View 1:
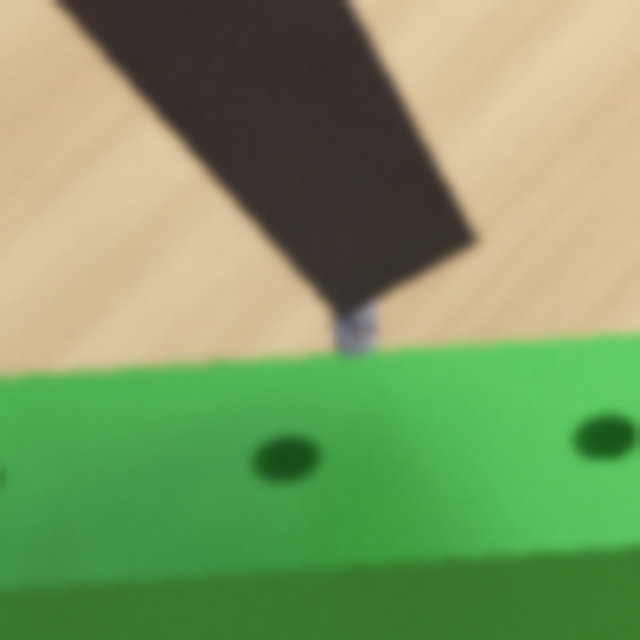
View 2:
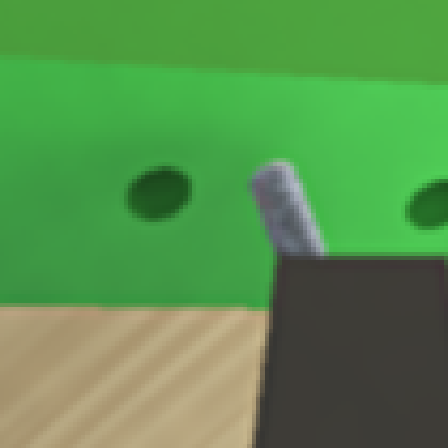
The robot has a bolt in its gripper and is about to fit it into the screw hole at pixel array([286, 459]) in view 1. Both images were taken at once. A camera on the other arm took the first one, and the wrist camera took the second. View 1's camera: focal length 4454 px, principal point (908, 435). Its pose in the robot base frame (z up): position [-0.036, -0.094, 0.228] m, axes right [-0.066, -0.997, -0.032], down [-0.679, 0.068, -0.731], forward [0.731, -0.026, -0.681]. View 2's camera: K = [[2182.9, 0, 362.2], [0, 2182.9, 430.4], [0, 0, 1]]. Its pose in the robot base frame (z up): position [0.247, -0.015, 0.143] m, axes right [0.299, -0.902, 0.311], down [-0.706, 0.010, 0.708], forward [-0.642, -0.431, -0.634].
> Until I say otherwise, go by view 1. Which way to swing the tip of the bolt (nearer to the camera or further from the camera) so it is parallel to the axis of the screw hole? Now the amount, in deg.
Can't tell exactly from this view: probably between 25.0° nearer and 6.0° further. I'd look again from closer, or from another side.
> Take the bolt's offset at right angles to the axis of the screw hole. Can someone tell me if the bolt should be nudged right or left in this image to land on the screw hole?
It should be nudged left.
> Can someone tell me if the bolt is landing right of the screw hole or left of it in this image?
It's landing right of it.
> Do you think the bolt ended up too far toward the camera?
No
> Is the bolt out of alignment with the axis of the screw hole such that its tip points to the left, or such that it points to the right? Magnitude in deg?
Hard to tell from this view: probably between 20.0° left and 10.0° right. I'd look again from closer, or from another side.
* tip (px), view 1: (356, 340)
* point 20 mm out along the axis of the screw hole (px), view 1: (242, 210)
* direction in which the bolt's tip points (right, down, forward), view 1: [-0.02, 0.63, 0.78]
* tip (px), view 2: (271, 177)
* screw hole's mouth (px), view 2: (159, 194)
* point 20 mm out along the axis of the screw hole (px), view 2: (247, 418)
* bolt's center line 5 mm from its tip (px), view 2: (295, 239)
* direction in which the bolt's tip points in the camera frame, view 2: [-0.30, -0.80, 0.52]
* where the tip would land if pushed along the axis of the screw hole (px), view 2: (250, 130)
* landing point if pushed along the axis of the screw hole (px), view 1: (364, 395)
